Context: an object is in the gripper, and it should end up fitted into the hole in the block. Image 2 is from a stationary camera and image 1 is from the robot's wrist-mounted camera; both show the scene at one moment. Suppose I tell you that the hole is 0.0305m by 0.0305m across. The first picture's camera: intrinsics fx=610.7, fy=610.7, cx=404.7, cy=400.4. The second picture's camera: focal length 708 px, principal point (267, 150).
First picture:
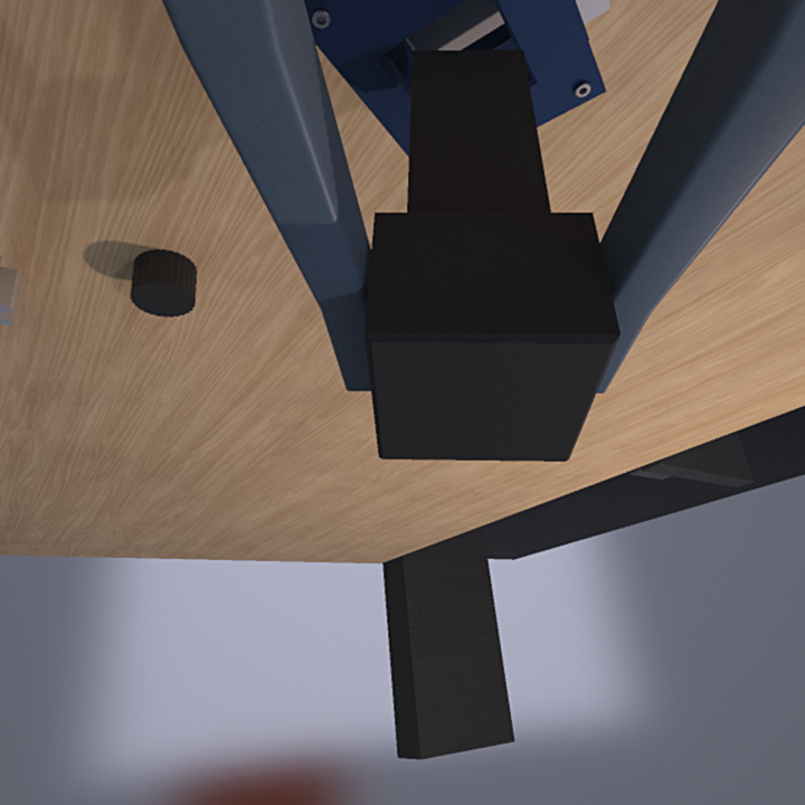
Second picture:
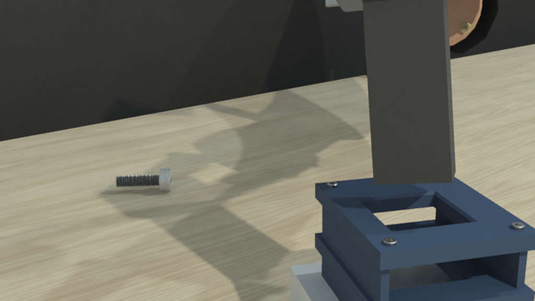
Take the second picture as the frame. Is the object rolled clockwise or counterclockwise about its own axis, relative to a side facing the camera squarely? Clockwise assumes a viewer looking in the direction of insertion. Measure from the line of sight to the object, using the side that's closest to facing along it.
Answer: clockwise
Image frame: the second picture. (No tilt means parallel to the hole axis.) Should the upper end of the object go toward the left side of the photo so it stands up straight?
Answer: No
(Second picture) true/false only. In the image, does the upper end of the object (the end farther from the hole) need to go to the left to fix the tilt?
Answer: false
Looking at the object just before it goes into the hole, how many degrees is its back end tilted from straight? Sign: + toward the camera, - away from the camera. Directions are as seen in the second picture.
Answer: -10.6°
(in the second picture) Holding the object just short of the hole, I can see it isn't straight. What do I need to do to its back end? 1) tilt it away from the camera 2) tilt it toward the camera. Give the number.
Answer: 2
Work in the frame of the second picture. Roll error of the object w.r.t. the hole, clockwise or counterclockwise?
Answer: clockwise
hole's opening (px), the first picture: (459, 70)
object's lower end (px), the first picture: (464, 103)
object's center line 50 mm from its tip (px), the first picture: (471, 231)
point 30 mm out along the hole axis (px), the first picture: (475, 153)
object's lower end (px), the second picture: (416, 178)
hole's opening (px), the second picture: (415, 209)
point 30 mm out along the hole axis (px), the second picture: (419, 131)
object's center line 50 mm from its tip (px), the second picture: (408, 39)
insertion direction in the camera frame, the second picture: [0.01, 0.96, 0.29]
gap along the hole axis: 12.4 mm
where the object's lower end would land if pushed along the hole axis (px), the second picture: (414, 209)
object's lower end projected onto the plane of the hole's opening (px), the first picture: (458, 71)
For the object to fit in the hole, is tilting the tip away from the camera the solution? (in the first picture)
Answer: No
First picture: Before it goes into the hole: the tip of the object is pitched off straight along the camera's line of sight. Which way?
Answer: Away from the lens
